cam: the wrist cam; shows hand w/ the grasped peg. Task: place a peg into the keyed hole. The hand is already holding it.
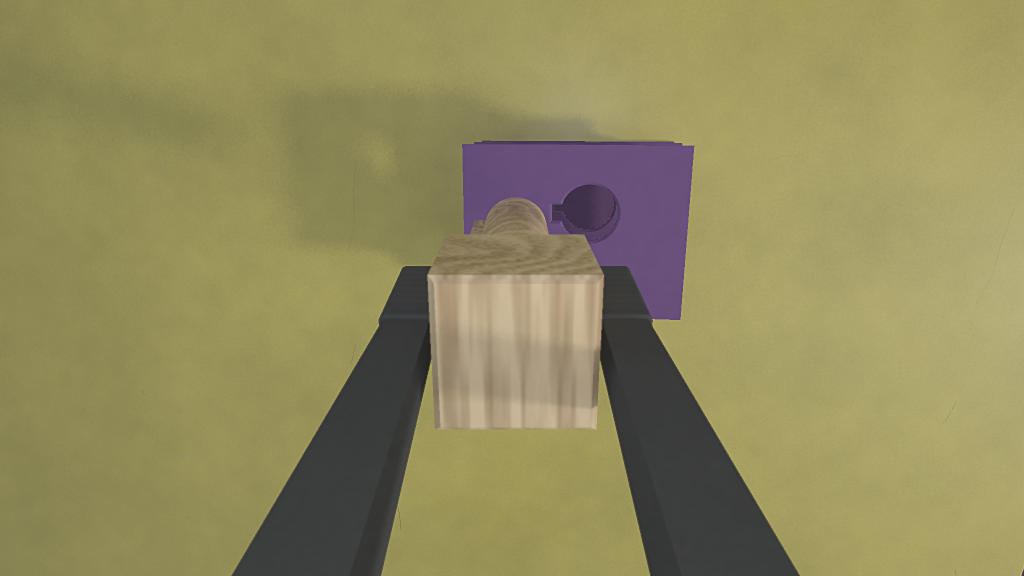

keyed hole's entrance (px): [589, 213]
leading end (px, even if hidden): [515, 227]
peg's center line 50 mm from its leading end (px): [515, 281]
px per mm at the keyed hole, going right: 3.2
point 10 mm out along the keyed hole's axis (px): [589, 218]
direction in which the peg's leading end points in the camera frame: [0.00, -0.31, 0.95]
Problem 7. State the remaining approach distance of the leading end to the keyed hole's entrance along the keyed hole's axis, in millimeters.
Can't tell exactly from nearly end-on: about 6 to 26 mm. A look from the side would help.
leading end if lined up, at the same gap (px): [590, 225]
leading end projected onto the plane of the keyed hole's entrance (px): [523, 215]
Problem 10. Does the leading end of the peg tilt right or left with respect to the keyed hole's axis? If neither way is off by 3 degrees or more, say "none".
left
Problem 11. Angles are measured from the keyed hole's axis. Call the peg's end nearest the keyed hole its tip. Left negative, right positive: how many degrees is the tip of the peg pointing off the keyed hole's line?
-6°
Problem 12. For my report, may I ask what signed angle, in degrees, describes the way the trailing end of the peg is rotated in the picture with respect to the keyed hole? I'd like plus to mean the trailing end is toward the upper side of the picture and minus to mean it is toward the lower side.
-3°
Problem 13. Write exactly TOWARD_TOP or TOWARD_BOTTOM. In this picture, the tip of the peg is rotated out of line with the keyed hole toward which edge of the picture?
TOWARD_TOP
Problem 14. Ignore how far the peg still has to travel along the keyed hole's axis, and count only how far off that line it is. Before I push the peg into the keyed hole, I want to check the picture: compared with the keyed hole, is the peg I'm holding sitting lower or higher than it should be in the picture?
lower
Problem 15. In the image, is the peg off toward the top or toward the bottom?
Bottom
